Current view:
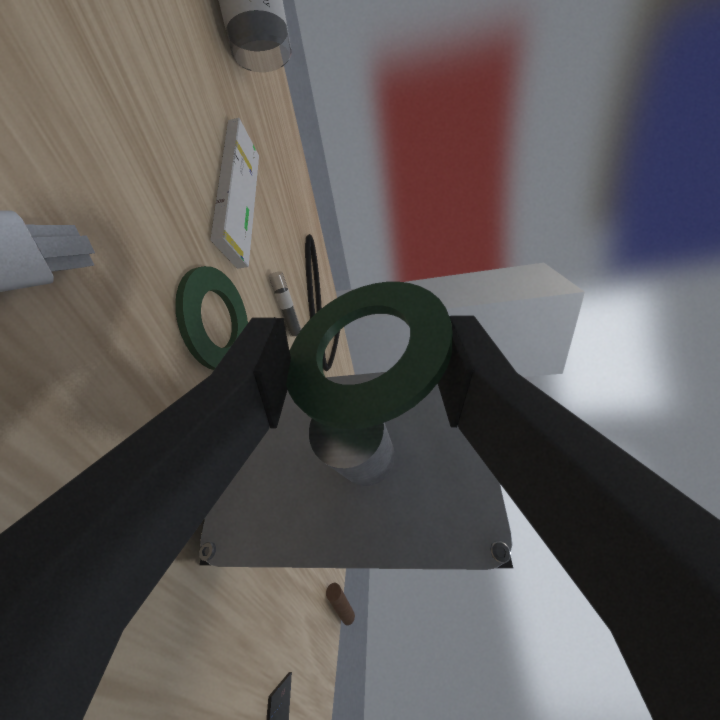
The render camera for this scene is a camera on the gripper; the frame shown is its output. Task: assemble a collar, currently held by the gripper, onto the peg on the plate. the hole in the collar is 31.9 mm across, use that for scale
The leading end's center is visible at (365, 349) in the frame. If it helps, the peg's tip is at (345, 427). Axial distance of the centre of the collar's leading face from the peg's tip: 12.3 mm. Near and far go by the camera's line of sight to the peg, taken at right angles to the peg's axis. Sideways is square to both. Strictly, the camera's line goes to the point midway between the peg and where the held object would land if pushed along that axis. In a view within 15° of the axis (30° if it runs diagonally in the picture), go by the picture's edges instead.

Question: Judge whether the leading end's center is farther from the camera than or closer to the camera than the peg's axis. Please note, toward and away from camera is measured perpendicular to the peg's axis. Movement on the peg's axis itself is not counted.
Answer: Farther
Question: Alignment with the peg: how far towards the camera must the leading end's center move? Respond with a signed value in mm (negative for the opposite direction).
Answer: +17
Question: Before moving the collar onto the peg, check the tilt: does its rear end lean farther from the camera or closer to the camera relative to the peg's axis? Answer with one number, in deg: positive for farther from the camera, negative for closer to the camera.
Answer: +12
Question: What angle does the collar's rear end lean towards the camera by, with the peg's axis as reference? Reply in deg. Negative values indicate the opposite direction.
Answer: -12
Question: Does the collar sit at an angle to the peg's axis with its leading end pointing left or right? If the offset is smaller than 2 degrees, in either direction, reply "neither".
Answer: Right
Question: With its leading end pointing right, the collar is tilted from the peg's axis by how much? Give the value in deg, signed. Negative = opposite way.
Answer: +7
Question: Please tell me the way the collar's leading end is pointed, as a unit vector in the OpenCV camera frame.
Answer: [0.37, 0.58, 0.72]
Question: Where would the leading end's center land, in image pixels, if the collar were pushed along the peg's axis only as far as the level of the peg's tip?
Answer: (371, 367)
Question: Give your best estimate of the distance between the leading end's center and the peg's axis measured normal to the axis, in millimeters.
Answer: 24
